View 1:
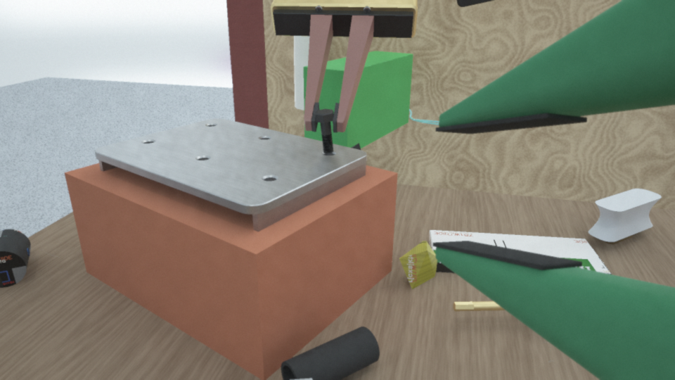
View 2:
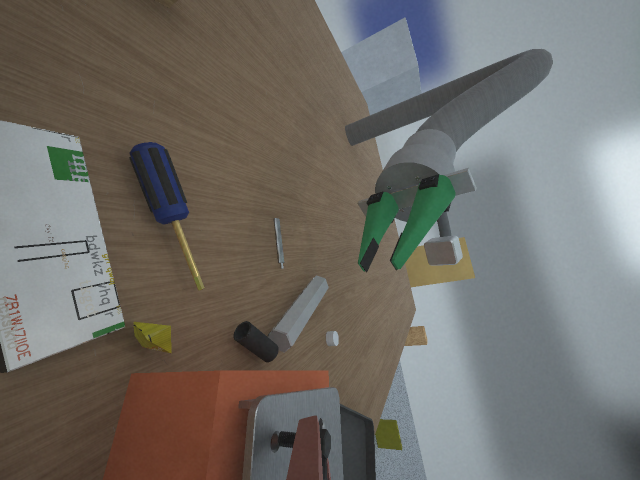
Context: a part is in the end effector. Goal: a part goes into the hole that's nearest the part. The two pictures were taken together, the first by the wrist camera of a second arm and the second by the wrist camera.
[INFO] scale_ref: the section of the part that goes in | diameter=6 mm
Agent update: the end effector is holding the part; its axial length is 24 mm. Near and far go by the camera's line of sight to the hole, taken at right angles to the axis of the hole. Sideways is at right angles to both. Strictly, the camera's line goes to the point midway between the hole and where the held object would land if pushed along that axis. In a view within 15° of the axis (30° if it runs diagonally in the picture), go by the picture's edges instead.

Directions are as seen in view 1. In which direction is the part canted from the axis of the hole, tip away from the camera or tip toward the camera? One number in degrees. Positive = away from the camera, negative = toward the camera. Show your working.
If it were straight, the part would be seen about 72° from end-on
It's seen about 68° from end-on
Its tail end leans 72 - 68 = 4° toward the camera, so its tip points away from the camera
Final answer: 4
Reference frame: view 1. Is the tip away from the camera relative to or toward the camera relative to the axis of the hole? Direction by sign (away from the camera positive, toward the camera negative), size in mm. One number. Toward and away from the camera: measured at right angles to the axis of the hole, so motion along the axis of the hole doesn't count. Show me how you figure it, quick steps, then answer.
View 1: tip at (328, 151), hole at (328, 153)
View 2: tip at (280, 438), hole at (275, 441)
Let g be the gap along the axis, d the offset away from view 1's camera, and s the offset to the right in view 1
s ≈ -0.2 mm
In view 1 it looks 0.8 mm out along the axis: 0.95 g + 0.32 d = 0.8
In view 2 it looks -1.3 mm across the axis (down is positive): 0.76 d - 0.65 s = -1.3
Solving: g = 1.5 mm, d = -1.9 mm
Final answer: -1.9
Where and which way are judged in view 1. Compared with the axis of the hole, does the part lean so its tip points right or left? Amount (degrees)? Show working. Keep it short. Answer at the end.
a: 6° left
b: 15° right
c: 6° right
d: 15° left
Tip at (328, 151)
20 mm back along its center line: (324, 118)
If it were straight, that would be at (328, 117)
The difference has a component of 3.7 px left
At about 1.82 px/mm, that's 3.7 / 1.82 = 2.0 mm
Its tail end leans asin(2.0 / 20) = 6° that way, so its tip points right
Final answer: c
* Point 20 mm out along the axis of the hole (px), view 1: (329, 119)
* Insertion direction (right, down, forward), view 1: [-0.01, 0.92, 0.39]
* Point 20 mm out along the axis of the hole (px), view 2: (313, 445)
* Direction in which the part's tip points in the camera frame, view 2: [-0.94, 0.14, 0.32]
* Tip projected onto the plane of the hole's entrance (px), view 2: (277, 438)
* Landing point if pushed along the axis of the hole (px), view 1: (328, 154)
